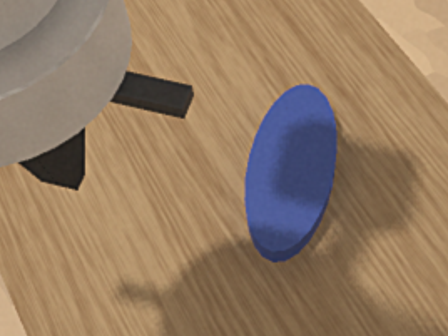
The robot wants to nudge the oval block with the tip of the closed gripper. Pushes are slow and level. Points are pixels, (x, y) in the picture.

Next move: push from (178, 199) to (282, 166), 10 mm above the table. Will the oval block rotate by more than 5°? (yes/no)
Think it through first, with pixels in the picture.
In the picture, it goes mostly right.
The center of mass is at (291, 168).
The push's line passes through the center of mass.
Pushing right, through the center of mass, slides it with almost no turn.
Answer: no
